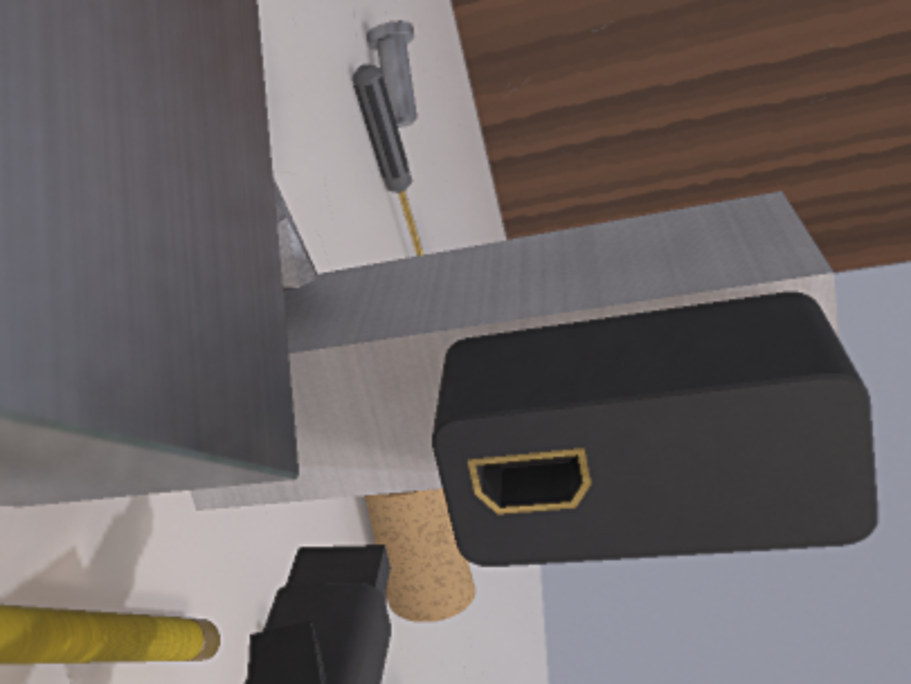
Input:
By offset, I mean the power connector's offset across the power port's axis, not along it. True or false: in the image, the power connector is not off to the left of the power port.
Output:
False
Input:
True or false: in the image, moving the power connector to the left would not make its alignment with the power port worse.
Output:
False
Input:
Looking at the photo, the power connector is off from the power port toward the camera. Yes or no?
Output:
No
